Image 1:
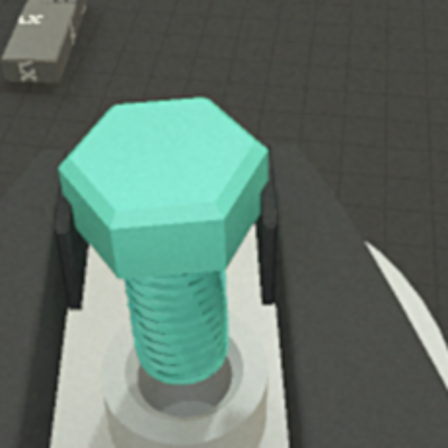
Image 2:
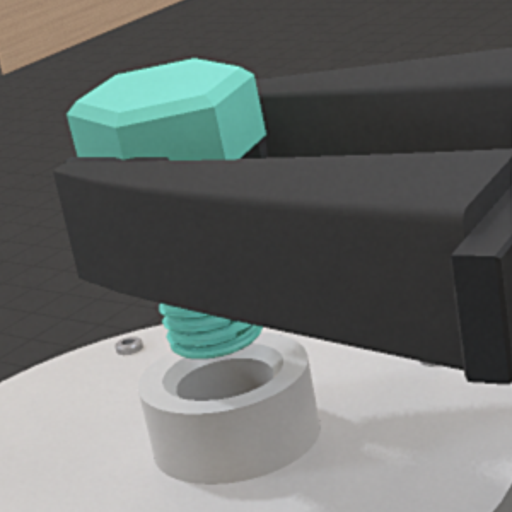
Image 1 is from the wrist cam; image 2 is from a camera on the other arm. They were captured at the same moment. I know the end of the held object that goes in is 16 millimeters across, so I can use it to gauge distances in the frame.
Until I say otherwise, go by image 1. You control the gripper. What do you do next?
It's lined up and straight, so push it straight in.
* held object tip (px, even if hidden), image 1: (182, 346)
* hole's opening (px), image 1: (184, 368)
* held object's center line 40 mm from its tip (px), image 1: (164, 167)
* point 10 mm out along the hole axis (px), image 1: (181, 331)
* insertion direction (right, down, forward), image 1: [0.03, 0.78, 0.63]
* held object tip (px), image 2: (216, 338)
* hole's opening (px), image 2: (222, 370)
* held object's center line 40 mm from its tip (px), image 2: (163, 104)
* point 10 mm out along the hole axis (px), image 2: (211, 316)
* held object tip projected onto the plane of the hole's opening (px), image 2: (223, 370)
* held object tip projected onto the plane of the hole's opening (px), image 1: (184, 368)
